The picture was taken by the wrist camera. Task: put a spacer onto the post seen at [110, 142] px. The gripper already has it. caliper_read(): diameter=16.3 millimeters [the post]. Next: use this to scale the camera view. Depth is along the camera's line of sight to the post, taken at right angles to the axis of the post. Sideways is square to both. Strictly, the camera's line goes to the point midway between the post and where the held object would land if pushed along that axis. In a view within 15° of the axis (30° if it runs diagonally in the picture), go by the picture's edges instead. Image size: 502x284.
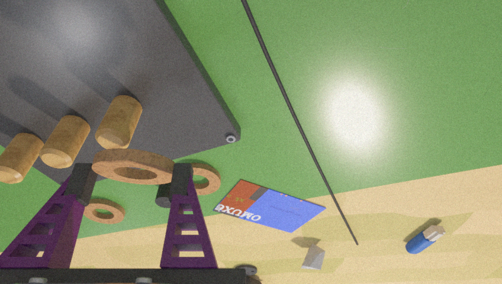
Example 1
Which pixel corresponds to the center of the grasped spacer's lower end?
(137,163)

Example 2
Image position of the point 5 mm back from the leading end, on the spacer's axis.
(135,173)

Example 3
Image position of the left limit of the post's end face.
(97,138)

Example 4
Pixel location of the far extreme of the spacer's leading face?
(130,173)

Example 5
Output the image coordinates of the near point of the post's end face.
(113,135)

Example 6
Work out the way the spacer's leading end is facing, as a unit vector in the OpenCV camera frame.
[0.02, -0.91, 0.40]

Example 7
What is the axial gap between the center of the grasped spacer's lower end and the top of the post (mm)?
16 mm

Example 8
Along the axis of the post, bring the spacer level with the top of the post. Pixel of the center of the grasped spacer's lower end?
(146,138)

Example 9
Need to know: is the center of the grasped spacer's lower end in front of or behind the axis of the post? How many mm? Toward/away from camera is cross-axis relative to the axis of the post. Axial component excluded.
In front, 12 mm

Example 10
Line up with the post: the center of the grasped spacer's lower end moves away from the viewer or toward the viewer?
Away

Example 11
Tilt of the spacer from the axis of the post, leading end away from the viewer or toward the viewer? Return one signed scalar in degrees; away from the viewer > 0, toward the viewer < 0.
-18

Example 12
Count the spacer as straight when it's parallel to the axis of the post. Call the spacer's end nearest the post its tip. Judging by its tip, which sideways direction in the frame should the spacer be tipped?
Right

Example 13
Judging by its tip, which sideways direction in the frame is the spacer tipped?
Left

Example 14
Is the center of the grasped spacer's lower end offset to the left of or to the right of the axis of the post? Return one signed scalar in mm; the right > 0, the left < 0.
14
